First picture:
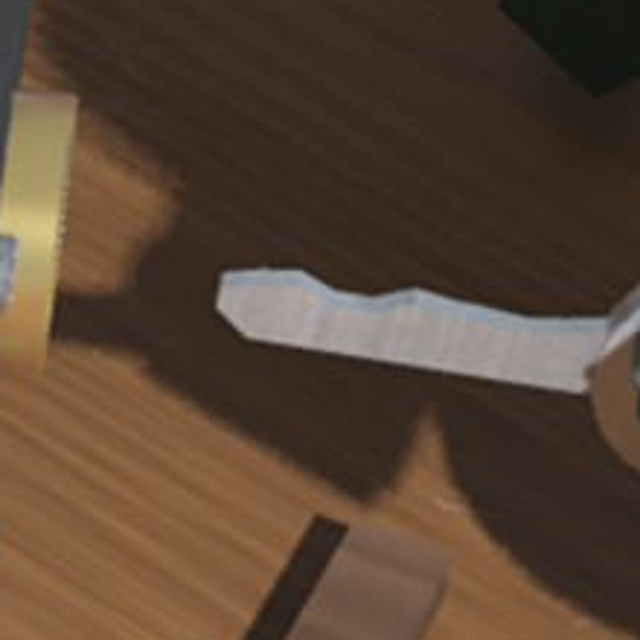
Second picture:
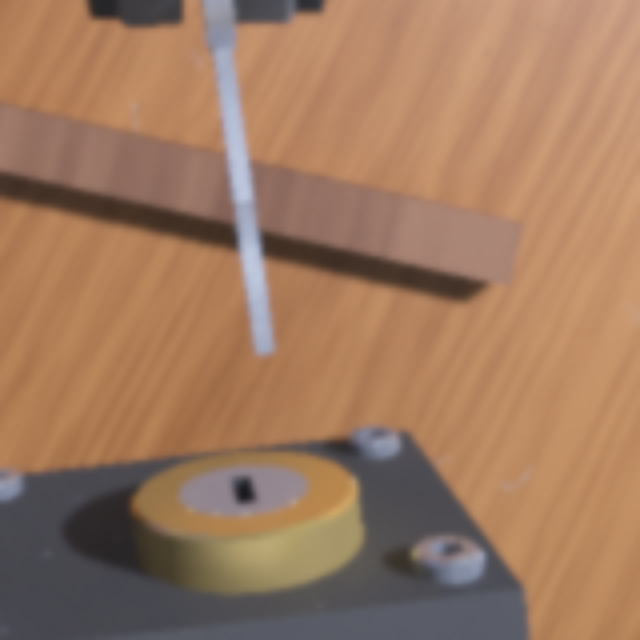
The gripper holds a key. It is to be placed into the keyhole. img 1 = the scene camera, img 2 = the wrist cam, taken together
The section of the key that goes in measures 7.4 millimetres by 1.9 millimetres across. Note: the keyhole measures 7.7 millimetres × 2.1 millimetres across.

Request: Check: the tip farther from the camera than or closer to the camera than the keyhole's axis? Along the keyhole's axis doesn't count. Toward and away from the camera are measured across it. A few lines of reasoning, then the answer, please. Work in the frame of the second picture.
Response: The second picture: tip at (264, 351), keyhole at (243, 489)
The first picture: tip at (219, 290), keyhole at (60, 233)
Let g be the gap along the axis, d the offset away from the second picture's camera, and s the offset to the right in the second picture
s ≈ 3.6 mm
In the second picture it looks 13.0 mm out along the axis: 0.94 g + 0.35 d = 13.0
In the first picture it looks 3.1 mm across the axis (down is positive): 0.78 d + 0.62 s = 3.1
Solving: g = 13.4 mm, d = 1.1 mm
=> Farther

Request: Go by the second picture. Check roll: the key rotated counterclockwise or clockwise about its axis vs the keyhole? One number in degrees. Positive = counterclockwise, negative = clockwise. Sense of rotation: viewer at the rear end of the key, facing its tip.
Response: -3

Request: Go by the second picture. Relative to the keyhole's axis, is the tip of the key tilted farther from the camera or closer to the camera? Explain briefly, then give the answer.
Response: If it were straight, the key would be seen about 75° from end-on
It's seen about 80° from end-on
Its rear end leans 80 - 75 = 5° farther from the camera, so its tip points closer to the camera
=> Closer

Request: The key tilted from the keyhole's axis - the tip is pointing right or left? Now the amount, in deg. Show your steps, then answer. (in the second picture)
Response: Tip at (264, 351)
30 mm back along its center line: (224, 65)
If it were straight, that would be at (235, 64)
The difference has a component of 11.0 px left
At about 9.46 px/mm, that's 11.0 / 9.46 = 1.2 mm
Its rear end leans asin(1.2 / 30) = 2° that way, so its tip points right
=> 2° right

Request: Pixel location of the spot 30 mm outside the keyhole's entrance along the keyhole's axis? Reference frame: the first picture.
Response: (421, 278)

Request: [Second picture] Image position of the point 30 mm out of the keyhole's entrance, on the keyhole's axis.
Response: (214, 198)

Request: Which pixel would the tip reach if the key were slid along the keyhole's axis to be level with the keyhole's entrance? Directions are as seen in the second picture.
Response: (278, 482)

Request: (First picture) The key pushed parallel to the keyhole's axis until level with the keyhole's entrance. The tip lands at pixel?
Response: (56, 269)
